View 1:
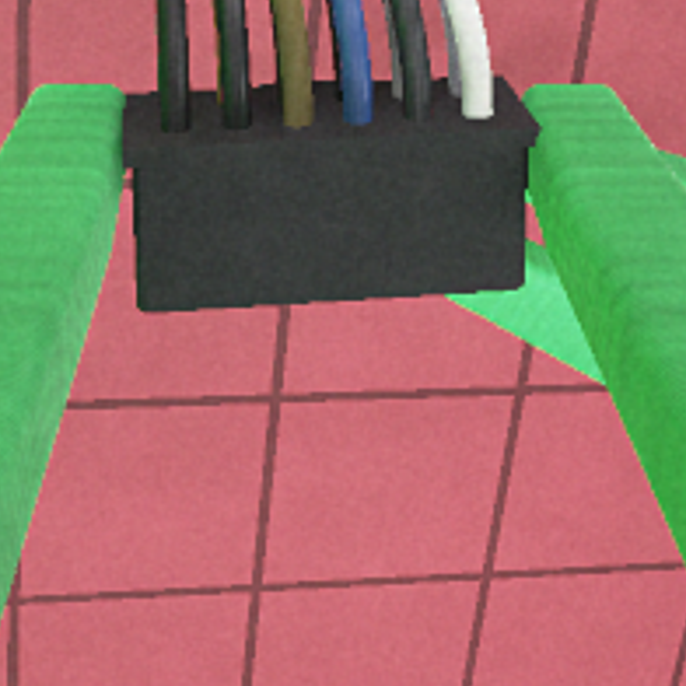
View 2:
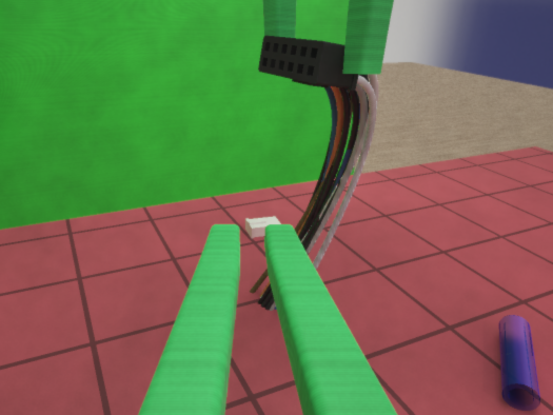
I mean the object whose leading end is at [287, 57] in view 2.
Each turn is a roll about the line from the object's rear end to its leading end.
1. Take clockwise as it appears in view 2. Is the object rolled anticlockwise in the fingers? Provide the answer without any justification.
No

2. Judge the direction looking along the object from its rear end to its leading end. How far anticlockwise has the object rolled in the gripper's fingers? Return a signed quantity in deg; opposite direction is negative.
6

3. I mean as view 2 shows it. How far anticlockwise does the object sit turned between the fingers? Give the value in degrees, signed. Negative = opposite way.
-6
